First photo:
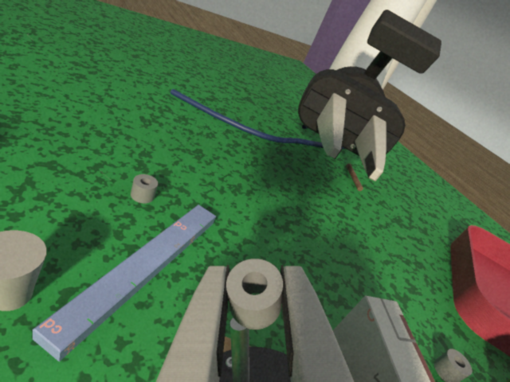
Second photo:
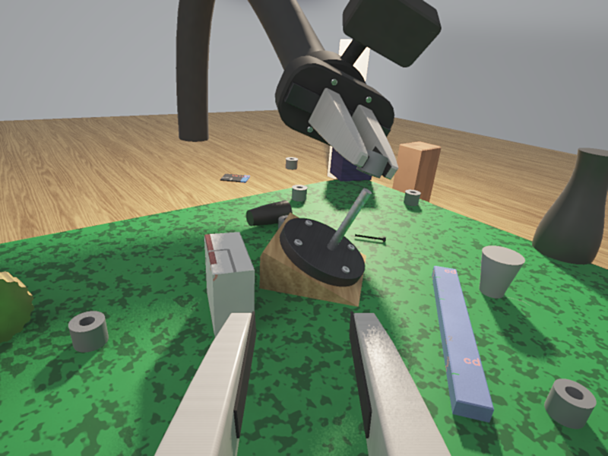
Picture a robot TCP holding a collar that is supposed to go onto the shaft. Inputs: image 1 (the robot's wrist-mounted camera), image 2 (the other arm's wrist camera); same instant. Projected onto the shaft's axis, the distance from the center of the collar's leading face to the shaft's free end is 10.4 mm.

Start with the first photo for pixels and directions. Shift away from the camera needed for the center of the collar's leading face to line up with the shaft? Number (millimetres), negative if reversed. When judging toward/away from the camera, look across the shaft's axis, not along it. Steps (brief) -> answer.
The first photo: leading end at (255, 303), shaft at (239, 322)
The second photo: leading end at (368, 173), shaft at (367, 190)
Let g be the gap along the axis, d the offset away from the first photo's camera, and s the offset to the right in the first photo
s ≈ 5.4 mm
In the first photo it looks 5.5 mm out along the axis: 0.68 g + 0.73 d - 0.02 s = 5.5
In the second photo it looks 9.6 mm out along the axis: 0.96 g - 0.25 d - 0.16 s = 9.6
Solving: g = 10.4 mm, d = -2.0 mm
Answer: 2.0

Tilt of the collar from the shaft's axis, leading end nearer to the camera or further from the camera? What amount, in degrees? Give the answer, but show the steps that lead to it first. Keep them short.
If it were straight, the collar would be seen about 46° from end-on
It's seen about 25° from end-on
Its back end leans 46 - 25 = 21° nearer to the camera, so its leading end points further from the camera
Answer: Further, 21°

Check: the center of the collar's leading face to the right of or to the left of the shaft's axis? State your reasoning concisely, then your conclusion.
Leading end at (255, 303), shaft at (239, 322)
Gap along the axis ≈ 10.4 mm
Pushed straight on, it lands at (255, 327)
Its miss has a component of 15.9 px to the right
Scale that way ≈ 2.94 px/mm
Offset = 15.9 / 2.94 = 5.4 mm
Answer: Right
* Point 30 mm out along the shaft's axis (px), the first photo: (237, 250)
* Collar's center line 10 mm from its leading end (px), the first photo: (254, 289)
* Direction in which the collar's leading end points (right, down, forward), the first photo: [0.02, 0.70, 0.72]
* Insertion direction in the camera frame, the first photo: [0.00, 0.90, 0.43]
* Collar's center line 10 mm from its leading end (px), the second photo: (374, 159)
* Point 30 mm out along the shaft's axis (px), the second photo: (392, 152)
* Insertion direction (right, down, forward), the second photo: [-0.45, 0.77, 0.45]
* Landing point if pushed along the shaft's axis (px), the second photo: (359, 186)
